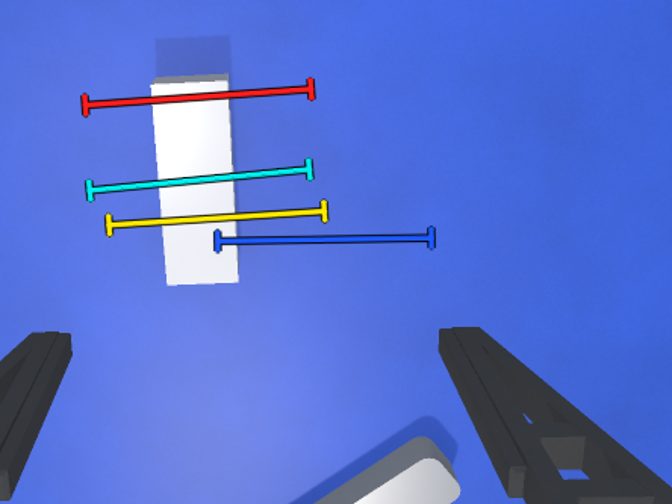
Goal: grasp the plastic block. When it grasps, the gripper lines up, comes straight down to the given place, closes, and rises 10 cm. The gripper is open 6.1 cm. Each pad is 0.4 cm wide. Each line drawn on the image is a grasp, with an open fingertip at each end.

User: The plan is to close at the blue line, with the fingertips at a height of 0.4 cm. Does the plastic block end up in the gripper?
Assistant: No
